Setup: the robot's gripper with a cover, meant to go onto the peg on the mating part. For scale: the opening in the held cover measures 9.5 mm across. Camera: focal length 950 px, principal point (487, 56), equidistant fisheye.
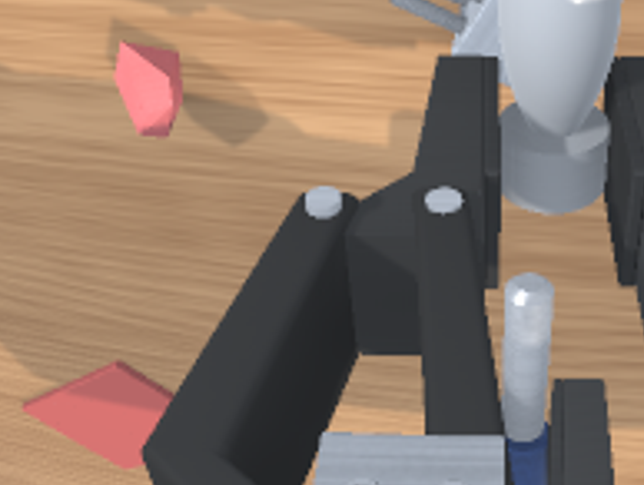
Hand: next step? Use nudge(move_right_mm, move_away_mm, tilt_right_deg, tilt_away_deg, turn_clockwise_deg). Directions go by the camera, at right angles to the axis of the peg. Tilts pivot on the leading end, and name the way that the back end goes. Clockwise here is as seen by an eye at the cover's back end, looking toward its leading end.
nudge(-2.7, -2.2, 0, 0, 0)
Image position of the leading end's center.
(550, 182)
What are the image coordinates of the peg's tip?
(529, 282)
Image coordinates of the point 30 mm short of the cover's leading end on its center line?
(559, 20)
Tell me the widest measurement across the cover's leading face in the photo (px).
107 px
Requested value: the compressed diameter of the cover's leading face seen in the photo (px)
63 px
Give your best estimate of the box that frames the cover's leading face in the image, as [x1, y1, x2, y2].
[497, 151, 604, 214]
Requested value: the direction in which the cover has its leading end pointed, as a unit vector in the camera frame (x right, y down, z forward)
[-0.01, 0.88, 0.48]
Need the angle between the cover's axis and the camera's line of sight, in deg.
53.9°
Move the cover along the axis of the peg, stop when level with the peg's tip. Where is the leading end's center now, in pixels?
(545, 275)
